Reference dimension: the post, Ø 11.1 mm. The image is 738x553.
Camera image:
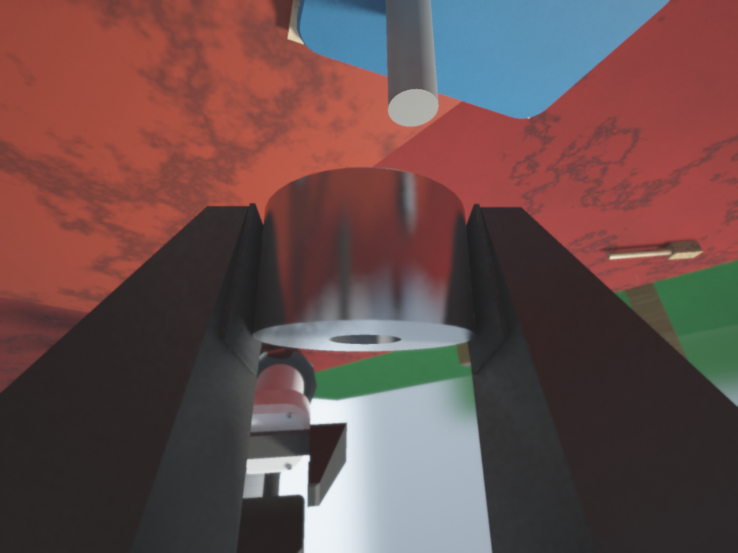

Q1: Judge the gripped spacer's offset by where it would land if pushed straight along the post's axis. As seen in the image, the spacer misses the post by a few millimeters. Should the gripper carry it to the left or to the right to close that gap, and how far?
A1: To the right, 10 mm

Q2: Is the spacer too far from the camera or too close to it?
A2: Too close to the camera, by 5 mm.
